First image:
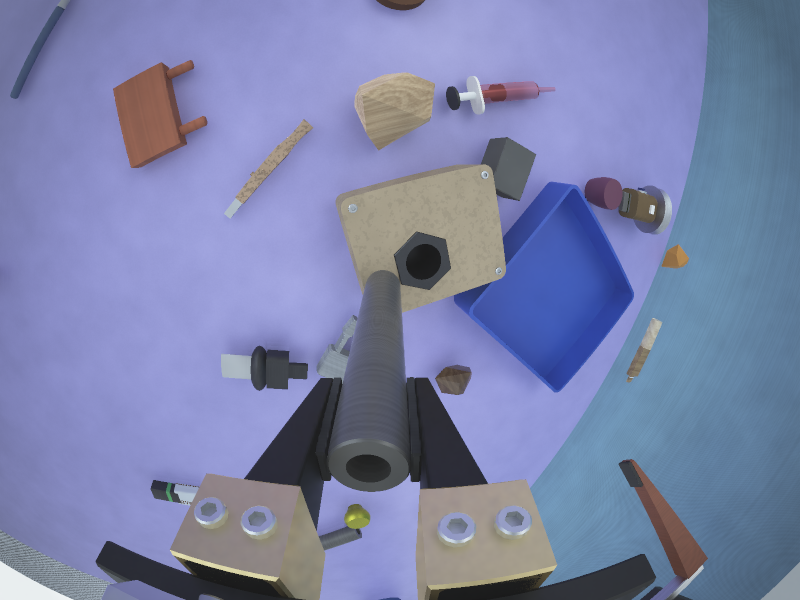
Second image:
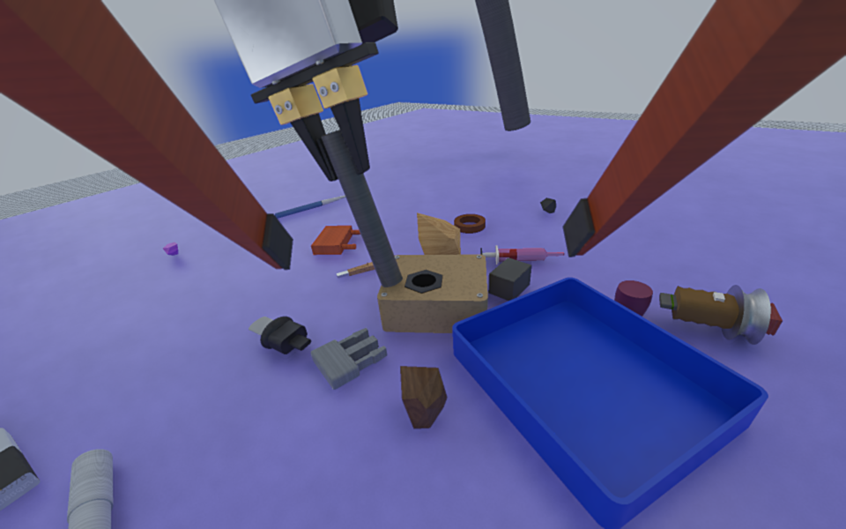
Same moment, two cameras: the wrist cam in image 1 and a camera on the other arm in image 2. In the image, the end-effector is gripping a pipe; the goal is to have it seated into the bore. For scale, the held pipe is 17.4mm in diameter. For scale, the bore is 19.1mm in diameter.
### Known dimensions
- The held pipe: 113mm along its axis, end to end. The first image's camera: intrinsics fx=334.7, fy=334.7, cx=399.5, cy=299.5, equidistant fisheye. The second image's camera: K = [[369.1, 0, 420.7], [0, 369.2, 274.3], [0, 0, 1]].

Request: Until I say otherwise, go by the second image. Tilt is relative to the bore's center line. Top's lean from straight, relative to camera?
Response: 7° away from the camera.
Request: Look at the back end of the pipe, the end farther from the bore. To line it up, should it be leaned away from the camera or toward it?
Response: Toward it
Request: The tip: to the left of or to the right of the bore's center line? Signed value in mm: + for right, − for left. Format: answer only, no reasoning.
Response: -24
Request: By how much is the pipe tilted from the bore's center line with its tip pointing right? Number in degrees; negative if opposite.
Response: 12
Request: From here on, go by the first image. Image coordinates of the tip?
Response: (383,286)
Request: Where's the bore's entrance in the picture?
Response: (423,262)
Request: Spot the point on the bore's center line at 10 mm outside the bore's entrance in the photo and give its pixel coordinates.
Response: (430,267)
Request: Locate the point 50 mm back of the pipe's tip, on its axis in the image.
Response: (379,331)
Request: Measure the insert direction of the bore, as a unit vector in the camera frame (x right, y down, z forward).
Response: [-0.27, -0.37, 0.89]
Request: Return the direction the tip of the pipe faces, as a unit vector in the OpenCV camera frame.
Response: [-0.02, -0.36, 0.93]
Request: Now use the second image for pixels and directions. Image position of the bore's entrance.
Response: (423,280)
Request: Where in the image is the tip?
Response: (392,281)
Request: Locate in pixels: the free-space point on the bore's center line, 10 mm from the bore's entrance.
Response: (422,269)
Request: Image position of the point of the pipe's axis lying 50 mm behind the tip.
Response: (368,221)
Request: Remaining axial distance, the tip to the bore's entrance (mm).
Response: 2 mm
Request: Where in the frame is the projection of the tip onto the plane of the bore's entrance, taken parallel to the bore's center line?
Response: (392,283)
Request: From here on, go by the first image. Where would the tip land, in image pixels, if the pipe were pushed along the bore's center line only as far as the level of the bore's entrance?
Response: (382,285)
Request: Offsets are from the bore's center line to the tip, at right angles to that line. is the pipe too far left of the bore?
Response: yes
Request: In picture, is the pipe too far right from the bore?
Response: No
